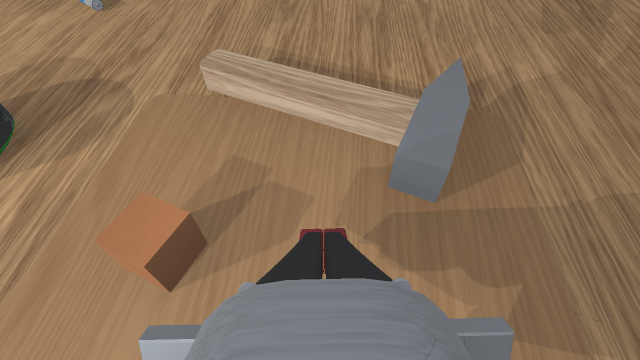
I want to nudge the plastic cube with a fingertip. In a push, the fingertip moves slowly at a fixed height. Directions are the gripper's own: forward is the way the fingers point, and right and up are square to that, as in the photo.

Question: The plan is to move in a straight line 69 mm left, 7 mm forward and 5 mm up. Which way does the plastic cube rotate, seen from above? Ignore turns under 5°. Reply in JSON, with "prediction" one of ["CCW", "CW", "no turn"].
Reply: {"prediction": "CCW"}

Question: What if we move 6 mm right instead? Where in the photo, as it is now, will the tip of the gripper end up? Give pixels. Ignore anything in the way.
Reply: (337, 241)

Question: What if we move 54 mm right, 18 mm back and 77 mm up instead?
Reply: (492, 33)
